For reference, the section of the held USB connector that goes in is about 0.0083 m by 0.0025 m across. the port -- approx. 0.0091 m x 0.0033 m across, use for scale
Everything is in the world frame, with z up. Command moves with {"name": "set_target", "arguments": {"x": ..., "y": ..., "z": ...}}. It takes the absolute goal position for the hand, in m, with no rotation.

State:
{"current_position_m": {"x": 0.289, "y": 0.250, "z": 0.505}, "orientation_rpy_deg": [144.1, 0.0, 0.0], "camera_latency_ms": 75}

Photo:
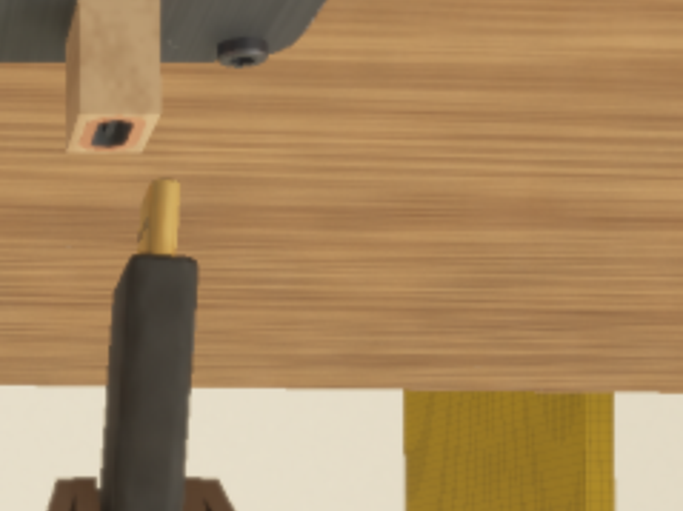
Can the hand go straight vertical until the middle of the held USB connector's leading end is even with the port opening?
{"name": "set_target", "arguments": {"x": 0.289, "y": 0.250, "z": 0.497}}
